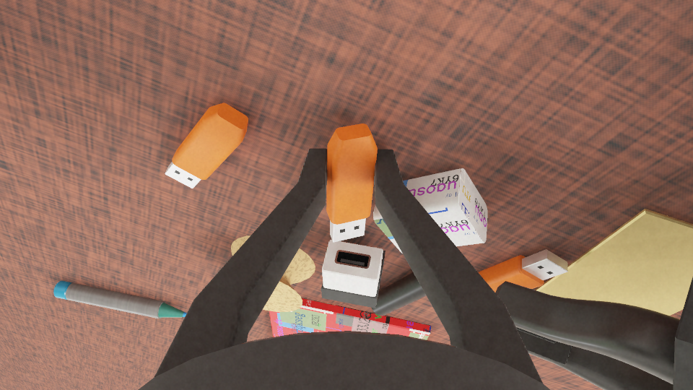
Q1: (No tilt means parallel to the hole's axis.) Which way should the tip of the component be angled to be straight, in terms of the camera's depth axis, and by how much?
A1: Away from the camera, 7°
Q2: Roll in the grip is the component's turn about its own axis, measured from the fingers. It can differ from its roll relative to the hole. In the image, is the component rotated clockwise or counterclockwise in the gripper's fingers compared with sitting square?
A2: counterclockwise
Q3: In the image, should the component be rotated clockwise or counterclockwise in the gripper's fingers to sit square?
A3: clockwise
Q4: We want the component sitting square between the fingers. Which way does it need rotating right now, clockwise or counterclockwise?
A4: It needs rotating clockwise, by 19°.
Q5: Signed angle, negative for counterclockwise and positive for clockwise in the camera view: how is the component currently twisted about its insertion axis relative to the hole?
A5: -29°
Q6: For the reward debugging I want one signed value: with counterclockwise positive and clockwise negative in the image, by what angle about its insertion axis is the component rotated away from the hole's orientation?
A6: 29°
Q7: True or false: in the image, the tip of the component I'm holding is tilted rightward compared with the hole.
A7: False
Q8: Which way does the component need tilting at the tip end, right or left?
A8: Right
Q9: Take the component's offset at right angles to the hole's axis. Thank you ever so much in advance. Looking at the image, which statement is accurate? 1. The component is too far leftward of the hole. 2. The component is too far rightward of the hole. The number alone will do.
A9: 1
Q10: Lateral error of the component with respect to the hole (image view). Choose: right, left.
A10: Left
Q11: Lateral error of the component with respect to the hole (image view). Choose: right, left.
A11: Left
